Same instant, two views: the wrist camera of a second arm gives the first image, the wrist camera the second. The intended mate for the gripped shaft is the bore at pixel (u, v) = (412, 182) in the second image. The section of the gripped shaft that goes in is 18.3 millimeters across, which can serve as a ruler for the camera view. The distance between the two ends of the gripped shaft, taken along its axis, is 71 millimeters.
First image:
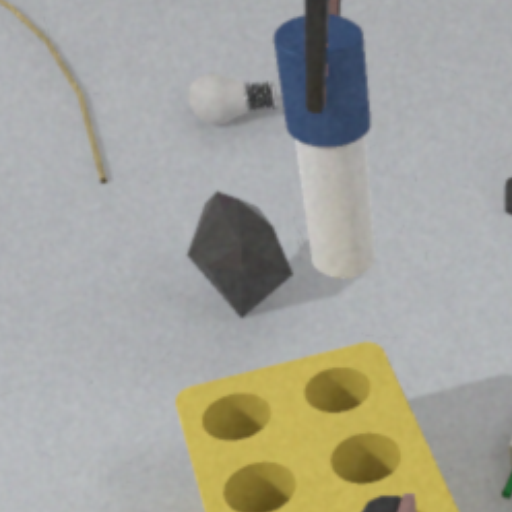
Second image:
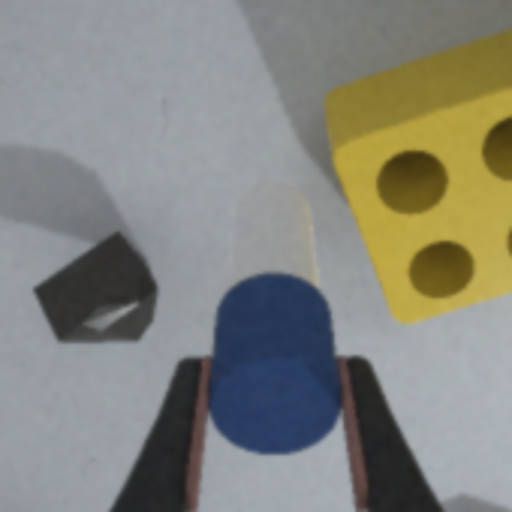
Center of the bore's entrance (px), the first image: (337, 389)
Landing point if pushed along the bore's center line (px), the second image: (271, 180)
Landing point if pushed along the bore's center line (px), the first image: (351, 307)
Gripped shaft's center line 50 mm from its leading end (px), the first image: (327, 109)
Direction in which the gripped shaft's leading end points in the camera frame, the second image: [0.02, -0.57, 0.82]
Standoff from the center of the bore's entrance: 16.8 mm
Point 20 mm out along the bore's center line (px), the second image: (425, 221)
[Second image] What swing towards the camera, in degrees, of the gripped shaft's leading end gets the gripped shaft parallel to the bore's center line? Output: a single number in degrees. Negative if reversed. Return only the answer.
2
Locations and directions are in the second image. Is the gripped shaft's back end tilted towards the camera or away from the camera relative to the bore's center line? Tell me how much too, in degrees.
Towards, 2 degrees
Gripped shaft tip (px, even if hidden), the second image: (271, 212)
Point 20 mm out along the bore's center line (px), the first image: (327, 335)
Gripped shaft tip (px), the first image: (344, 262)
